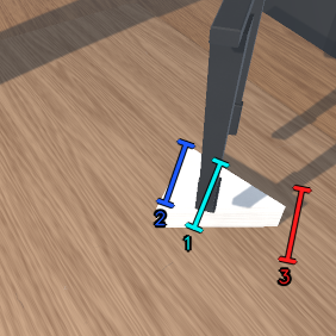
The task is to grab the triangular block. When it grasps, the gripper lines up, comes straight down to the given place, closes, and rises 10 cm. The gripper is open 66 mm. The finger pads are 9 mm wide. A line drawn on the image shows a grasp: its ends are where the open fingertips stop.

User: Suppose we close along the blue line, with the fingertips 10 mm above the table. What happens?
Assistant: A finger hits the triangular block on the way in.
